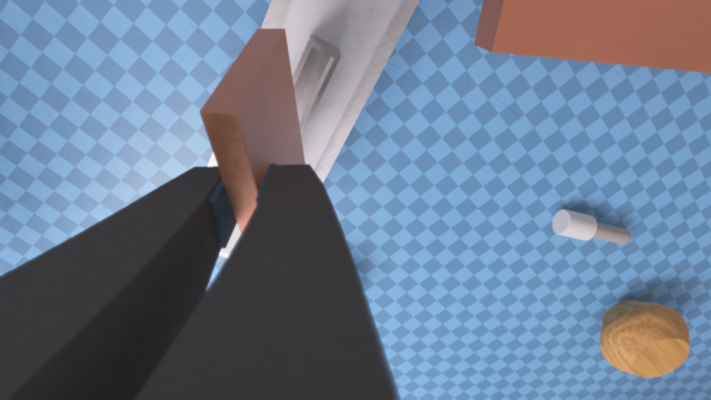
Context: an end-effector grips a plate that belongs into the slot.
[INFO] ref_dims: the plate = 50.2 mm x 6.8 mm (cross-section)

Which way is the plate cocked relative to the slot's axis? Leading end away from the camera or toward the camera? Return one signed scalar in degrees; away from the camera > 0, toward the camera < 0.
-18

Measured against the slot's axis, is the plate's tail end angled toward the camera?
No
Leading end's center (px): x=286, y=117

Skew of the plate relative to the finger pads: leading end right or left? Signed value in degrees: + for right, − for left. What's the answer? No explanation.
7
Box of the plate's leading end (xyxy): [257, 28, 308, 184]
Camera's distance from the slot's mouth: 13.7 cm

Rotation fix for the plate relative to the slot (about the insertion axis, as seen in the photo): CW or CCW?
CW

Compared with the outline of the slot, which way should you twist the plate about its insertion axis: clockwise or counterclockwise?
Twist it clockwise.

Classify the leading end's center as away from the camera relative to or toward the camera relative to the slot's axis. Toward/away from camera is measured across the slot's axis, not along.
Toward

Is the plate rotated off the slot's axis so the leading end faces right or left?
Right

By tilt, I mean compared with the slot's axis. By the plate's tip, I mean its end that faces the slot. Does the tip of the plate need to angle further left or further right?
Further left
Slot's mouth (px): x=289, y=126
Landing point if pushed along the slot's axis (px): x=290, y=103
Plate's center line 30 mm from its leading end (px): x=257, y=189
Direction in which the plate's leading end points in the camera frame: [0.11, -0.69, 0.71]
